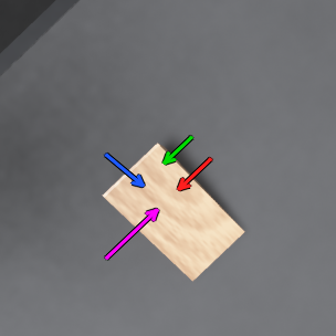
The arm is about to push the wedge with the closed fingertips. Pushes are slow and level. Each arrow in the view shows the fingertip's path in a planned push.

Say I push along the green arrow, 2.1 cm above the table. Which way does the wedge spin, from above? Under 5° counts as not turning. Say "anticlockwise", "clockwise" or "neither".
anticlockwise
